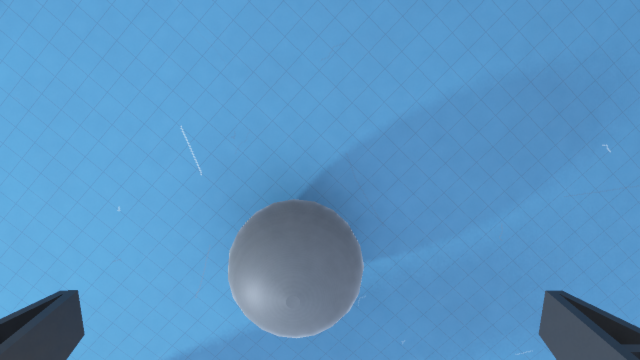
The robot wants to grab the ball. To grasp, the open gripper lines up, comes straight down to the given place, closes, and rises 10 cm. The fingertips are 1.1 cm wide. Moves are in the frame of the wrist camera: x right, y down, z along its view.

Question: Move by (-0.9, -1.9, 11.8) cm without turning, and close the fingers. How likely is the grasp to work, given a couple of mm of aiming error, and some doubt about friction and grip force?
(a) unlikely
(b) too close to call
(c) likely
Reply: a

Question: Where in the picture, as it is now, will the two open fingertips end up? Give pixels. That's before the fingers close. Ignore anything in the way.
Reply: (194, 198) and (401, 198)

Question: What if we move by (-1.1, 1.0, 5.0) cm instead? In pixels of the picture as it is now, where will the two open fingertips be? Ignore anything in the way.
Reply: (129, 295) and (430, 295)

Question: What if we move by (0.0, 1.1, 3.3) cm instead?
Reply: (142, 317) and (485, 317)

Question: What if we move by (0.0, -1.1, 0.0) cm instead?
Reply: (81, 261) and (541, 262)
